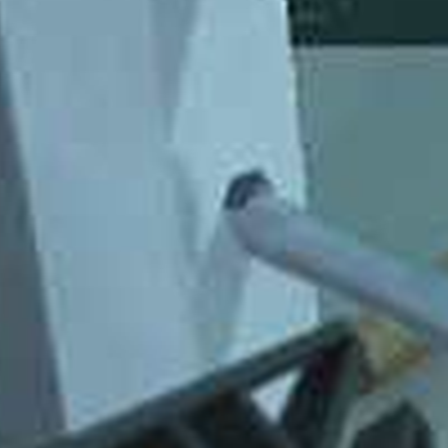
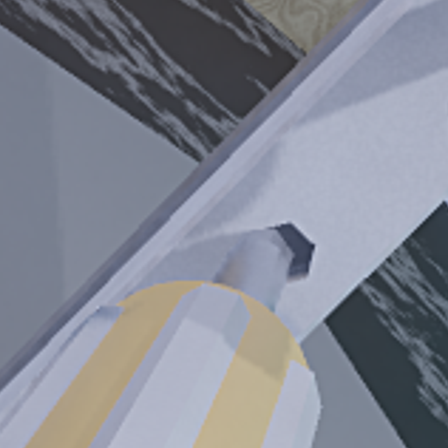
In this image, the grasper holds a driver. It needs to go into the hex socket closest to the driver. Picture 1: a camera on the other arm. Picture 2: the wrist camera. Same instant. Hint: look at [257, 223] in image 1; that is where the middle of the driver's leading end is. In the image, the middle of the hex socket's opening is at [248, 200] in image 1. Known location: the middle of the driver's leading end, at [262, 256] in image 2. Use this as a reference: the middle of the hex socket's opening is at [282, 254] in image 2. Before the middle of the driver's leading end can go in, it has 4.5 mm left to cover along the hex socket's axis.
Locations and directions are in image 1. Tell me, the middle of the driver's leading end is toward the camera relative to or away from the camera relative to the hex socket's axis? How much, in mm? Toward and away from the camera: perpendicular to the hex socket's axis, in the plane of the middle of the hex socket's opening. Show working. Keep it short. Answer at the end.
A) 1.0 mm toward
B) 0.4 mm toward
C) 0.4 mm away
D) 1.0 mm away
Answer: Image 1: tip at [257, 223], hex socket at [248, 200]
Image 2: tip at [262, 256], hex socket at [282, 254]
Let g be the gap along the axis, d the offset away from image 1's camera, and s the offset downward in image 1
s ≈ 2.3 mm
In image 1 it looks 2.3 mm out along the axis: 0.69 g + 0.73 d = 2.3
In image 2 it looks 1.0 mm out along the axis: 0.23 g + 0.89 d + 0.38 s = 1.0
Solving: g = 4.4 mm, d = -1.0 mm
So: A
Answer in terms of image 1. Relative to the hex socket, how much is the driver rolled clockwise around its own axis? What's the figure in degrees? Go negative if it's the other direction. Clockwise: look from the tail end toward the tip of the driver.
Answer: 10
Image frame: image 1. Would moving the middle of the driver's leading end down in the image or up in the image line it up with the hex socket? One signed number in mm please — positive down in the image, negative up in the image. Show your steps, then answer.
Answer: Tip at [257, 223], hex socket at [248, 200]
Gap along the axis ≈ 4.5 mm
Pushed straight in, it lands at [235, 214]
Its miss has a component of 17.2 px down in the image
Scale that way ≈ 7.34 px/mm
Offset = 17.2 / 7.34 = 2.3 mm
So: -2.3
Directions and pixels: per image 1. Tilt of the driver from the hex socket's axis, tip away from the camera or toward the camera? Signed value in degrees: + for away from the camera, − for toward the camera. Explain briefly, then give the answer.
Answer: If it were straight, the driver would be seen about 44° from end-on
It's seen about 42° from end-on
Its tail end leans 44 - 42 = 2° toward the camera, so its tip points away from the camera
So: 2
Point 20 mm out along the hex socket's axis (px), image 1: [346, 241]
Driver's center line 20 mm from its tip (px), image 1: [353, 267]
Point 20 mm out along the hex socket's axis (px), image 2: [272, 288]
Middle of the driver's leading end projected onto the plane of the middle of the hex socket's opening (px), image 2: [264, 249]
